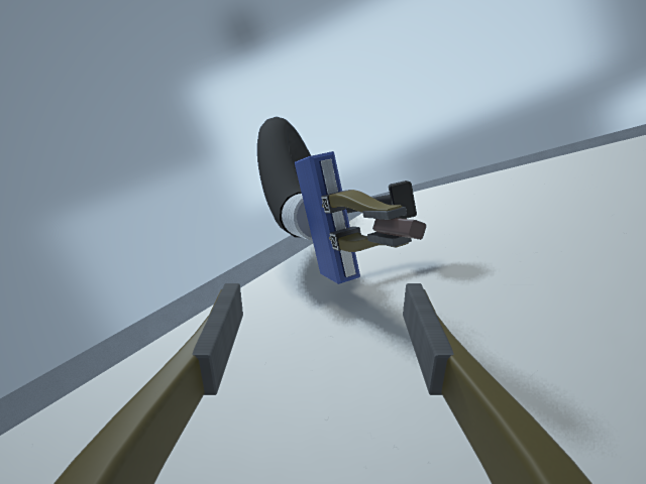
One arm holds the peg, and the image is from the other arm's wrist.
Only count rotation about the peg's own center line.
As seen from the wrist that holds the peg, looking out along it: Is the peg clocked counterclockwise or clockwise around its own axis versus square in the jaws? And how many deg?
counterclockwise, 31 degrees
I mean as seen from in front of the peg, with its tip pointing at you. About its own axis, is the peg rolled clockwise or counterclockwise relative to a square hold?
clockwise
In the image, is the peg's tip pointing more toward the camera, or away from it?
toward
